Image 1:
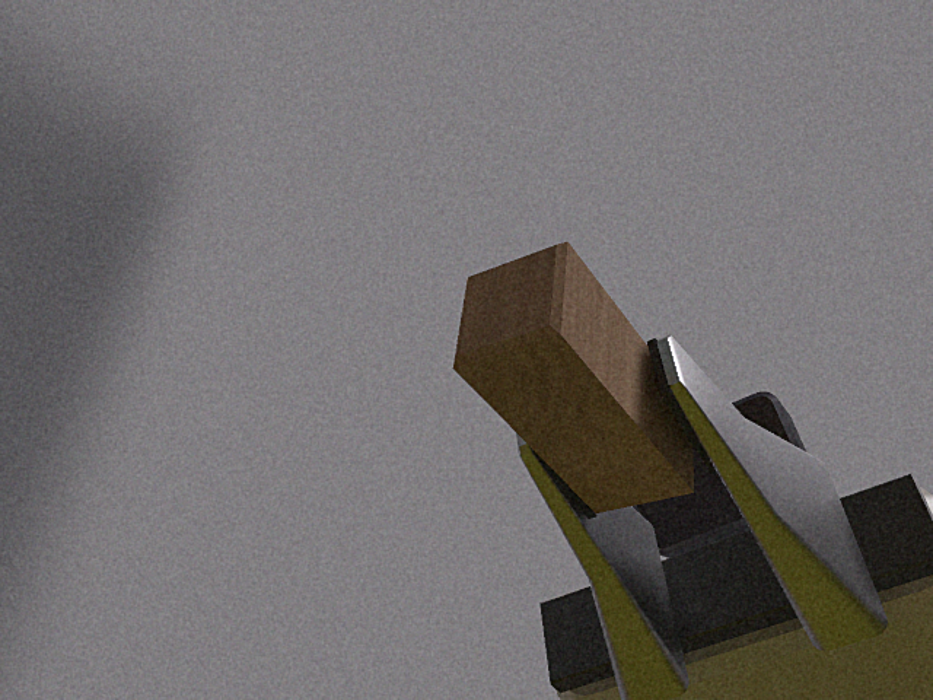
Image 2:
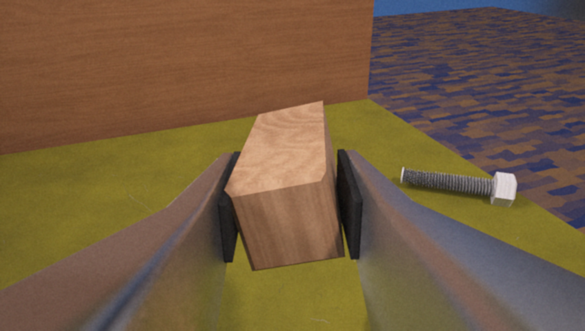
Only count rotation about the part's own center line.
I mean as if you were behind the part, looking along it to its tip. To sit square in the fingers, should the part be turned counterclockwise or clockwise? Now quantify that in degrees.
Clockwise, 12°
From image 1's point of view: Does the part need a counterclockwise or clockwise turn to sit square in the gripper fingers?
Counterclockwise
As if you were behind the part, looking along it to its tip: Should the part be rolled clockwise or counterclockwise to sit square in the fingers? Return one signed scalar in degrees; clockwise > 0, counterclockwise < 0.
12
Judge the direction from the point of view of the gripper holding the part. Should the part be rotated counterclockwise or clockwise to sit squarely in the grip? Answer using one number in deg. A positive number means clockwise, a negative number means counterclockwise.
12
